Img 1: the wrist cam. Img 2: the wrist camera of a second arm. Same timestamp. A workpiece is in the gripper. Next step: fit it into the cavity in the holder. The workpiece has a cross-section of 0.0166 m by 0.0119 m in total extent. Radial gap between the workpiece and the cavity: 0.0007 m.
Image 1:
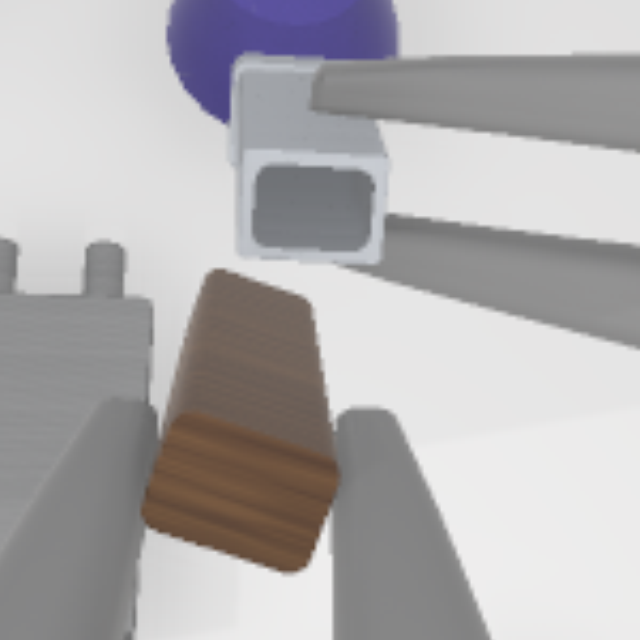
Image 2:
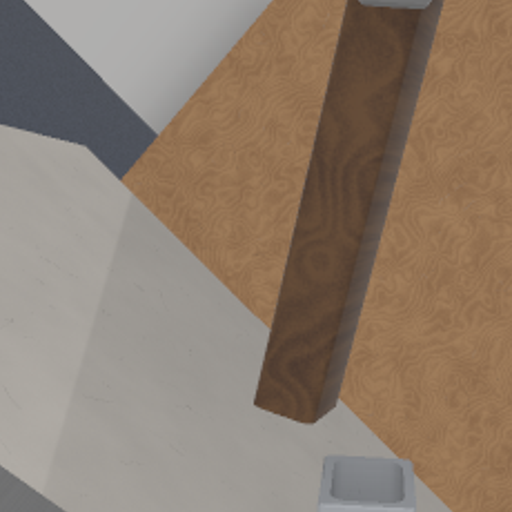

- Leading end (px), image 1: (249, 320)
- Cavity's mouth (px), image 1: (313, 208)
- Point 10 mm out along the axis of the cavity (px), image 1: (316, 230)
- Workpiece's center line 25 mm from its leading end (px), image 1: (248, 356)
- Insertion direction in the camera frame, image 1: [-0.09, -0.29, 0.95]
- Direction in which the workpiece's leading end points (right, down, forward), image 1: [-0.07, -0.09, 0.99]
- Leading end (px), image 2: (296, 404)
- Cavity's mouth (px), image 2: (368, 480)
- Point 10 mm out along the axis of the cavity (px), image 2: (371, 430)
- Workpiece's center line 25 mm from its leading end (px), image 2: (328, 276)
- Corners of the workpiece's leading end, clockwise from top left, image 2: (249, 404), (283, 385), (338, 404), (310, 426)
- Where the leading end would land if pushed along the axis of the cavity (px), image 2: (294, 456)
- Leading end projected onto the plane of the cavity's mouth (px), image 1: (249, 294)
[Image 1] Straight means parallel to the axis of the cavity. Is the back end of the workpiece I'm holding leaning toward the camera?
Yes.
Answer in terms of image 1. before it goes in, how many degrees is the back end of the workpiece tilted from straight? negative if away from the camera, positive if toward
+11.4°
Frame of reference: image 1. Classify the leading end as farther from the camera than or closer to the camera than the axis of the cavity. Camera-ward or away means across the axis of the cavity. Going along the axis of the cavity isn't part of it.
Farther
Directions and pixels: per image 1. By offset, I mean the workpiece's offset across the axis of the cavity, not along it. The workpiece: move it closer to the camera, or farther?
Closer
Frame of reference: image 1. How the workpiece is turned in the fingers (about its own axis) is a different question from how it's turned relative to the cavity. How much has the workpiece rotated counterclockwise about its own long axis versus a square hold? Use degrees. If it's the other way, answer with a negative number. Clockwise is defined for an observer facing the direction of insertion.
-17.1
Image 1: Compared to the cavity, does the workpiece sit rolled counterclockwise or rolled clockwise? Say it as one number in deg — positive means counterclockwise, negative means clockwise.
-15.7
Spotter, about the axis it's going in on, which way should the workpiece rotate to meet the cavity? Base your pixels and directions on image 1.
Counterclockwise
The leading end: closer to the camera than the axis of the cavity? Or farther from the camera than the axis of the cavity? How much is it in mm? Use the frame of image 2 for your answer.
9.1 mm farther
